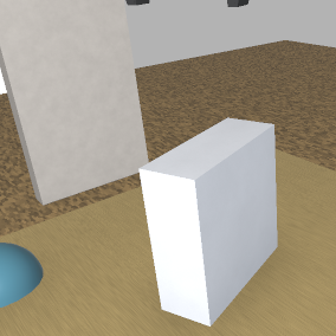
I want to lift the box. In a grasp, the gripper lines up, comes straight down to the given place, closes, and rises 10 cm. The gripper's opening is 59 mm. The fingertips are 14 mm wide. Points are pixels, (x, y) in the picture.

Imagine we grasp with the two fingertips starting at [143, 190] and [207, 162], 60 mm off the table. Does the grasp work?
No.
